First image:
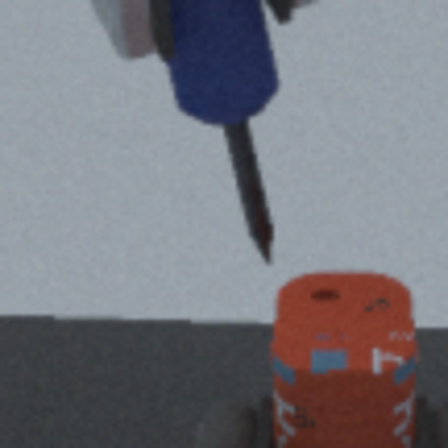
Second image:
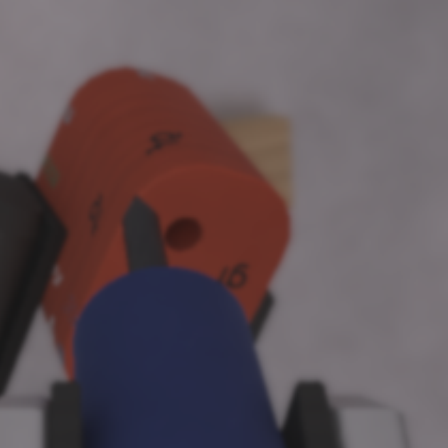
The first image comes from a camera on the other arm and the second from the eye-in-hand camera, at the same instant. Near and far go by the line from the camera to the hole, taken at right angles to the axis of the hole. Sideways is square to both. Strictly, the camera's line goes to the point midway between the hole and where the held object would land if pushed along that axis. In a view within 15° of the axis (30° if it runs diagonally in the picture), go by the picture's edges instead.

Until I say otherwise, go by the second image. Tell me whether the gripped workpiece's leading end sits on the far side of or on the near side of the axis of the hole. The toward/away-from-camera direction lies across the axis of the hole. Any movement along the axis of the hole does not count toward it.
near side

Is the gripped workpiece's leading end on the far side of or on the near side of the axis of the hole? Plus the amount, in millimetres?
7.4 mm to the near side

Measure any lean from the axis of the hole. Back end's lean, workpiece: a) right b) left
b

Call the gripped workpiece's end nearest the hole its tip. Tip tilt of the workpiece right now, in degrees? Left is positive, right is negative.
-9°

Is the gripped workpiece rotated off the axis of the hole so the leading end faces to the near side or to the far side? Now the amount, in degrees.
6° to the far side

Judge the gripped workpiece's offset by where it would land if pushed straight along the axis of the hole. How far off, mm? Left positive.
1.7 mm

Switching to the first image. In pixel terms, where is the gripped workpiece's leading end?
(269, 264)

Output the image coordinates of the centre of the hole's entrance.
(325, 294)

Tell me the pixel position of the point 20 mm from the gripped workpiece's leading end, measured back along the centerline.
(233, 114)

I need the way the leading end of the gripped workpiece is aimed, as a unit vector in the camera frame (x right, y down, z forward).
[0.18, 0.83, 0.53]

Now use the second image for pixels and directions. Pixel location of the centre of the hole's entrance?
(183, 235)

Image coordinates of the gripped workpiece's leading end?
(136, 197)

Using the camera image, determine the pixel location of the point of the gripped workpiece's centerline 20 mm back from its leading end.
(157, 324)

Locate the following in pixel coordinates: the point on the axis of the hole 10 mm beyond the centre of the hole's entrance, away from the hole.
(220, 292)

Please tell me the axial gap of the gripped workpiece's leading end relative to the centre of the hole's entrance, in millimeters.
2.5

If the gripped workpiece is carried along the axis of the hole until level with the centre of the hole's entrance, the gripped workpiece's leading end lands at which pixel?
(128, 184)

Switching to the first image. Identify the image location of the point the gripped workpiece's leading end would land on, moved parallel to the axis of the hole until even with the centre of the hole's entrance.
(269, 283)

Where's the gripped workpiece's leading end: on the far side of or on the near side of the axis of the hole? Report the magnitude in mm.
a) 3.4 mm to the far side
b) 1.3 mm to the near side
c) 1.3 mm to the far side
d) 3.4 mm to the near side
a
